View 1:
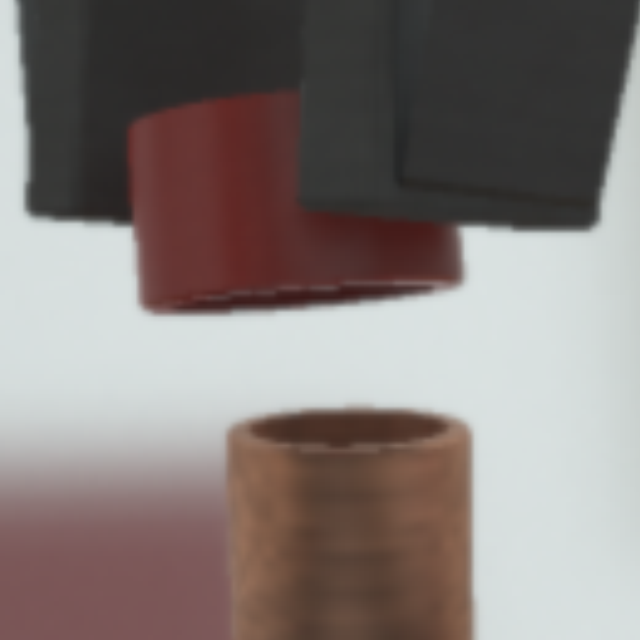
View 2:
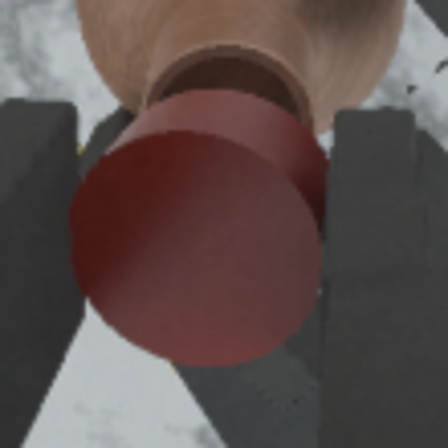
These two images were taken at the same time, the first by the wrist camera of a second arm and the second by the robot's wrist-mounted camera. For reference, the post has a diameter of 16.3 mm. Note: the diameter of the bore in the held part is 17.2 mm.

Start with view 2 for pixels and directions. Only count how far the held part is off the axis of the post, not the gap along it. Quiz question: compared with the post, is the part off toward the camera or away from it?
Away from it

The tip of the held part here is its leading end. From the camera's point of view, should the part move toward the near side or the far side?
Toward the near side.

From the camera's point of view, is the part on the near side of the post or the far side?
The far side.

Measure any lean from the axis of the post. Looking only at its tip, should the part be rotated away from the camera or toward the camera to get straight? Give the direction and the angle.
Toward the camera, 3°

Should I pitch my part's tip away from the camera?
No.

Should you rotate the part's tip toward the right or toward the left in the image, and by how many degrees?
Toward the left, 10°

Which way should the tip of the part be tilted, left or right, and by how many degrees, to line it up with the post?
Left, 10 degrees
